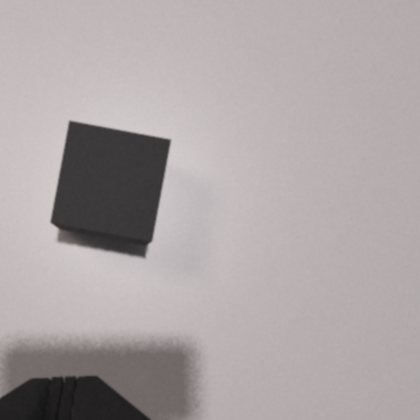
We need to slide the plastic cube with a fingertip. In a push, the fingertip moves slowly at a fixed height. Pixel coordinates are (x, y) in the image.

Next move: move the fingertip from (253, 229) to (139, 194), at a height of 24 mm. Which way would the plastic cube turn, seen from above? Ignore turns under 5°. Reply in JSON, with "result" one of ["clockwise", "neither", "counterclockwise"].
{"result": "neither"}
